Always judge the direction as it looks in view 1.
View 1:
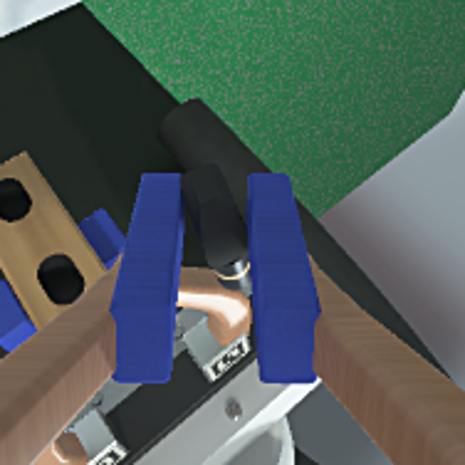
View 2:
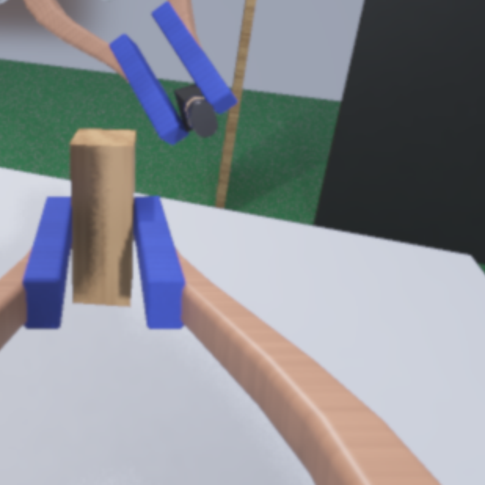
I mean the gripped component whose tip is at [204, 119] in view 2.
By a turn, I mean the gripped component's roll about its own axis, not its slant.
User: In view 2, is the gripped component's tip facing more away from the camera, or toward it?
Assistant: Toward

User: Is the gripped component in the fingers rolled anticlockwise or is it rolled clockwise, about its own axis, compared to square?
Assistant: Anticlockwise
